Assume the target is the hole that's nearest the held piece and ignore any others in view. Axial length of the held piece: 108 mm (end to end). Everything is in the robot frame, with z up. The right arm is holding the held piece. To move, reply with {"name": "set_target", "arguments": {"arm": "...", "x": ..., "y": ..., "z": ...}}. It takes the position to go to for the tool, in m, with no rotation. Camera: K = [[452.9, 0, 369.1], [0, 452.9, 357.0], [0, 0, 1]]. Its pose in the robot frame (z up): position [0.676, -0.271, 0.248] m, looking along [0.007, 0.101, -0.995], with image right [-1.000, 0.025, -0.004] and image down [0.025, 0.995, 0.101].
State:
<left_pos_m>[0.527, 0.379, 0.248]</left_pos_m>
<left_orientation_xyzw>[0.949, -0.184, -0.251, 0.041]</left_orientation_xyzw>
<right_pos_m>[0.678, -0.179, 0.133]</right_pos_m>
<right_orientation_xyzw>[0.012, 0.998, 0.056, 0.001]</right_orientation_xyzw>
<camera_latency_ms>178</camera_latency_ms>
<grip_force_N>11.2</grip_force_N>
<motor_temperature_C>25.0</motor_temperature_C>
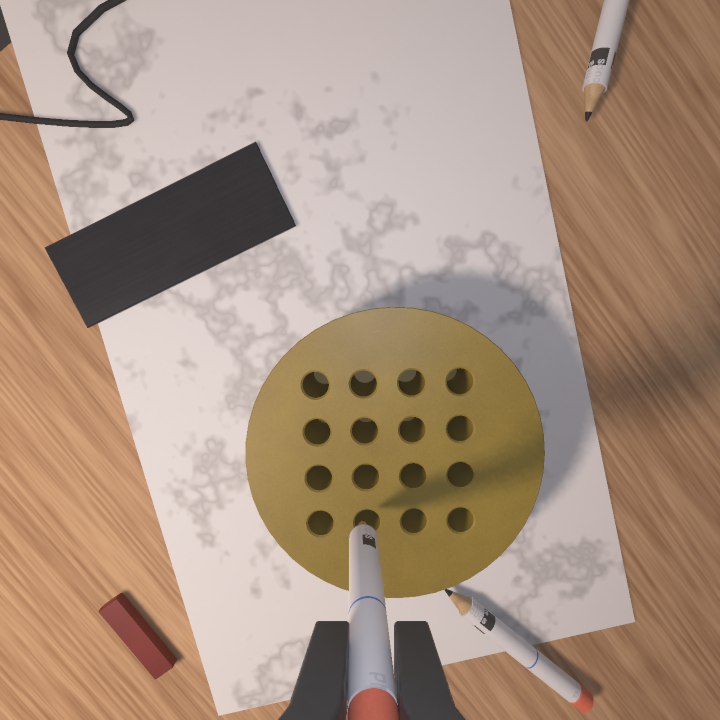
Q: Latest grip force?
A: 11.2 N
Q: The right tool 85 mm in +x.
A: {"name": "set_target", "arguments": {"arm": "right", "x": 0.763, "y": -0.179, "z": 0.133}}
